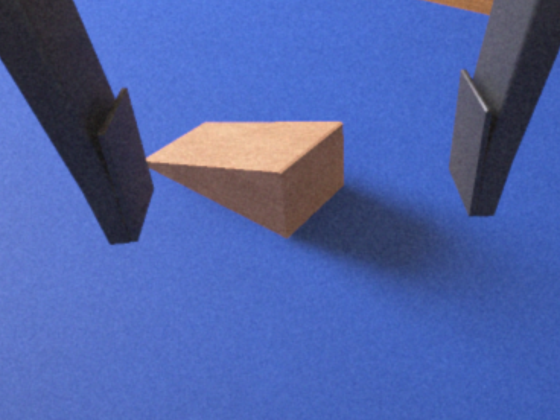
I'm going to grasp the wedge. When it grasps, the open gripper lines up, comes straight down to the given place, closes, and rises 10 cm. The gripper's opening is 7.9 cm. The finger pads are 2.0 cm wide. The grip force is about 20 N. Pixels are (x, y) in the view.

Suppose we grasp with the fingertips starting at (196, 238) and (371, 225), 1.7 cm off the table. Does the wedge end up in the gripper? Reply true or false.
false
